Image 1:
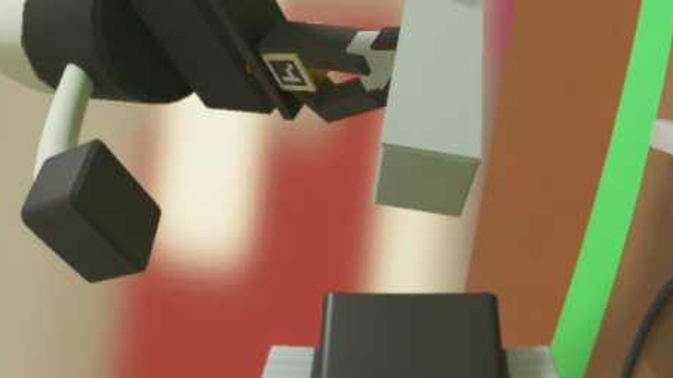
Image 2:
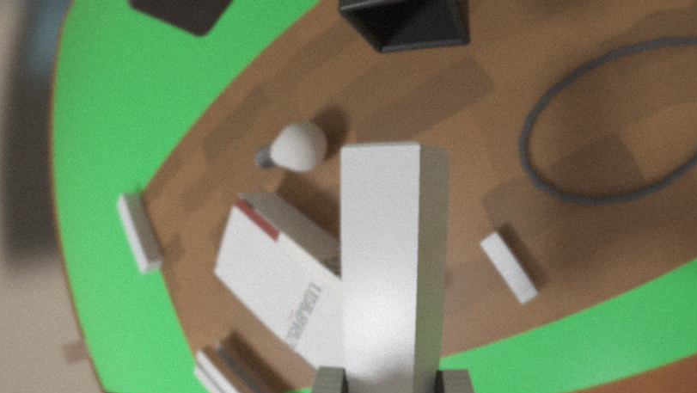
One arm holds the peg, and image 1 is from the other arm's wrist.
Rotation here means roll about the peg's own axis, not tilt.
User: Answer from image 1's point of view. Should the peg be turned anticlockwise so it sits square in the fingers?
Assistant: Yes
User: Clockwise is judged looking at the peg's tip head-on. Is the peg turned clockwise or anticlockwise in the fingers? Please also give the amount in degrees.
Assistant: Clockwise, 27 degrees
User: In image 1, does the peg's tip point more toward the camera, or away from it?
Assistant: Toward
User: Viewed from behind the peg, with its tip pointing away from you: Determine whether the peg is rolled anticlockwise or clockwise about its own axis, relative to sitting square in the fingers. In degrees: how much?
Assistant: Anticlockwise, 27 degrees
